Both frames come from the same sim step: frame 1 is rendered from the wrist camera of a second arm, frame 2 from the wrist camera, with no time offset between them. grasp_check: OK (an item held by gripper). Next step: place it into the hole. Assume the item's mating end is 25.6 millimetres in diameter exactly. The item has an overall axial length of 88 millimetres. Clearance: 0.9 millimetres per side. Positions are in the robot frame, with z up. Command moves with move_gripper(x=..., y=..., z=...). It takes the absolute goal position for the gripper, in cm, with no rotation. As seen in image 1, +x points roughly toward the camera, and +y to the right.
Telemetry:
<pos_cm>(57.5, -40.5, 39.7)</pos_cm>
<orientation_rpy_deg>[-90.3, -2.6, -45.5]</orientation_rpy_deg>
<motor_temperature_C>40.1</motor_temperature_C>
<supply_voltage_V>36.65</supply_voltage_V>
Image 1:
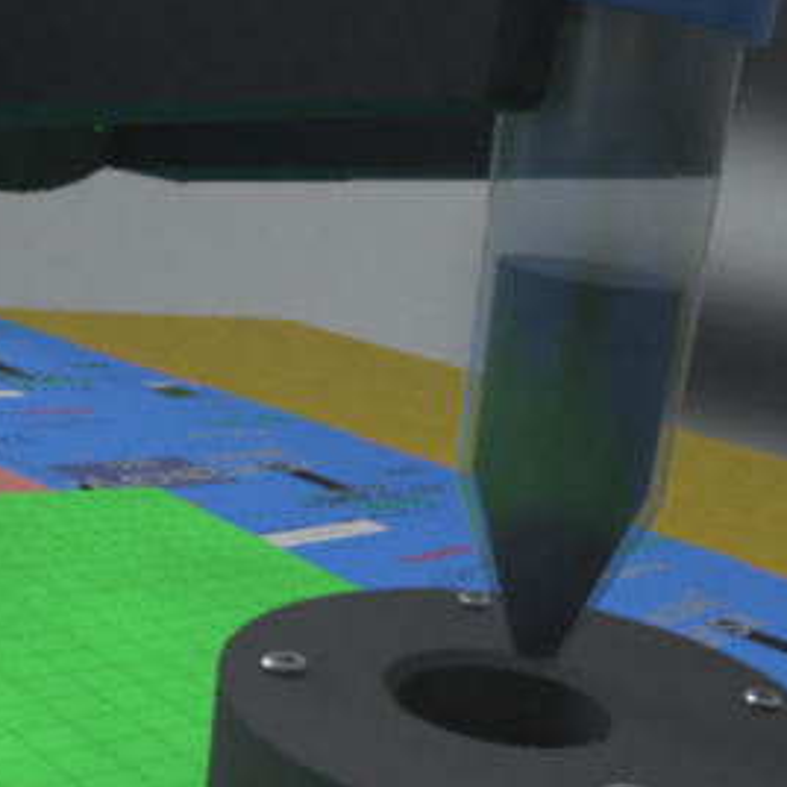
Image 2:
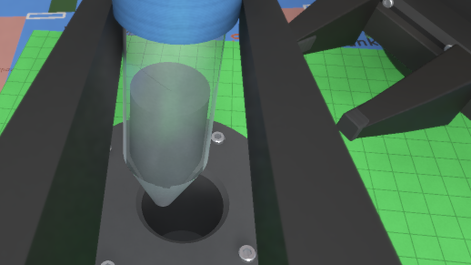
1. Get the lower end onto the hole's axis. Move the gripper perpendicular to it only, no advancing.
move_gripper(x=58.1, y=-40.8, z=39.7)
